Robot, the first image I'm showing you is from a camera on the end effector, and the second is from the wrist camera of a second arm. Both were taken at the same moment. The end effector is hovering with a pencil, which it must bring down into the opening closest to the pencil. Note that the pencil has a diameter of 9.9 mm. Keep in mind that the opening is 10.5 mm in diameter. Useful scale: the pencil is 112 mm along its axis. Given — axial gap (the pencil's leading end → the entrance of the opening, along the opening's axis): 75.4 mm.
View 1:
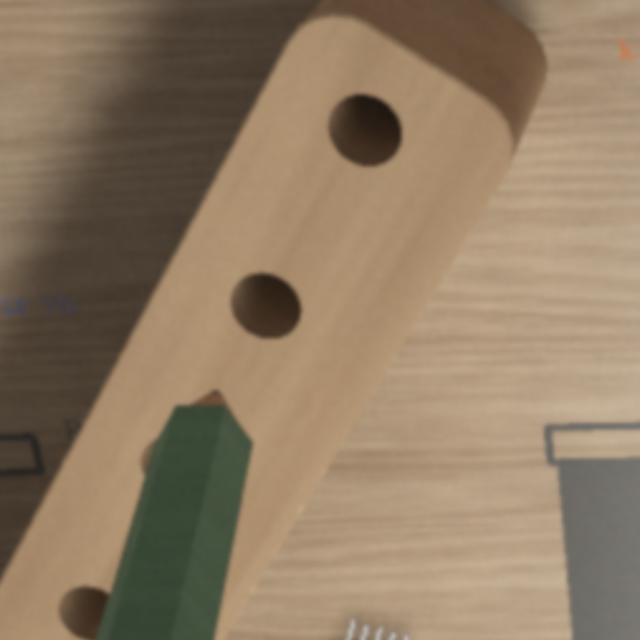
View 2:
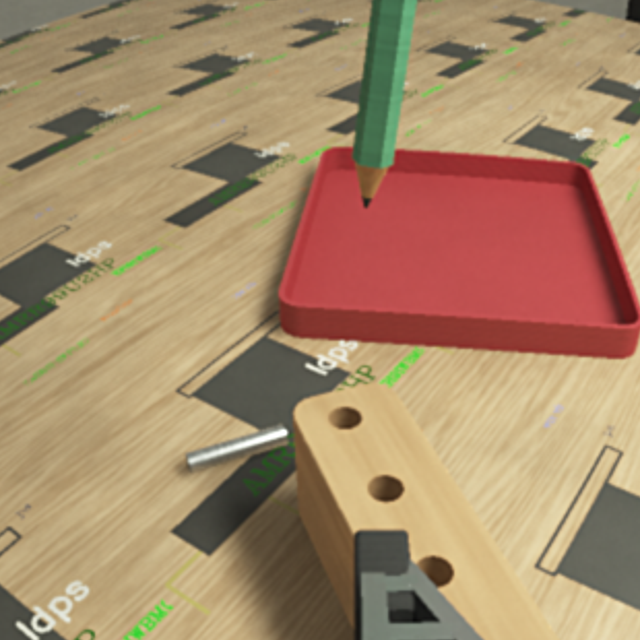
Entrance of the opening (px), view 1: (365, 130)
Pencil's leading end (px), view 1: (216, 394)
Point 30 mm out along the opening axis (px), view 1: (320, 196)
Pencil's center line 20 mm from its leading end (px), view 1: (195, 479)
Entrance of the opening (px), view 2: (345, 418)
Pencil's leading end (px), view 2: (365, 207)
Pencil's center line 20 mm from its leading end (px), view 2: (376, 129)
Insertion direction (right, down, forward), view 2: [-0.01, 0.77, 0.63]
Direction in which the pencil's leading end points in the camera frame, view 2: [-0.12, 0.83, 0.55]
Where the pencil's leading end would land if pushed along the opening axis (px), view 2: (361, 432)
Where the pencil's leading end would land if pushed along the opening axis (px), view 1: (353, 183)

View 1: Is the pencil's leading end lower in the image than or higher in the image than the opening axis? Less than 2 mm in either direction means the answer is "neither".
Lower

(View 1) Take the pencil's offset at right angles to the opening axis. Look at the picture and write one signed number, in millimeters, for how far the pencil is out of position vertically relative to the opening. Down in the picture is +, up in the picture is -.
+8 mm

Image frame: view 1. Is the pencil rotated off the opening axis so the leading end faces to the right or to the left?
Left

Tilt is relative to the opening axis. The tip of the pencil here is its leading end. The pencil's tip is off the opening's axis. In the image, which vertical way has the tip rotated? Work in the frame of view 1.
Up

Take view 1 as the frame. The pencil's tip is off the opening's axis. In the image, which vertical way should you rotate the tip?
Down

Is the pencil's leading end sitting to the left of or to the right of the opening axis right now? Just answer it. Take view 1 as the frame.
Left

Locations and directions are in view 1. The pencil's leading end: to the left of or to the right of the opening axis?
Left
